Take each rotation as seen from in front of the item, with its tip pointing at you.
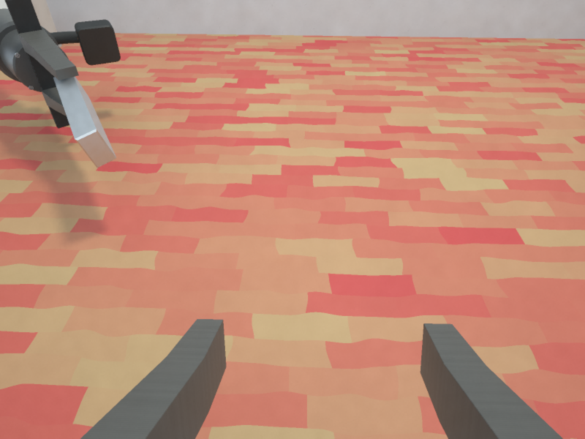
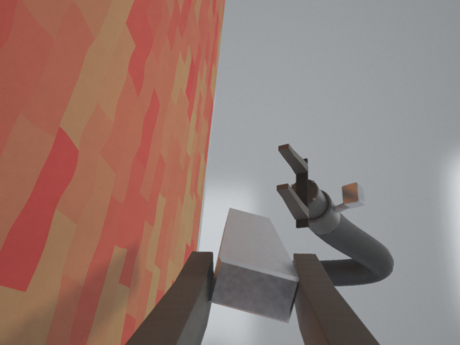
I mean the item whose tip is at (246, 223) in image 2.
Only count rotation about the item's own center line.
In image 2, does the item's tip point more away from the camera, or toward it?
away

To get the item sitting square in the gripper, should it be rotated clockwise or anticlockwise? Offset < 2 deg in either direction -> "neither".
clockwise

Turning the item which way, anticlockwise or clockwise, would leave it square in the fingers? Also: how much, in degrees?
15 deg clockwise
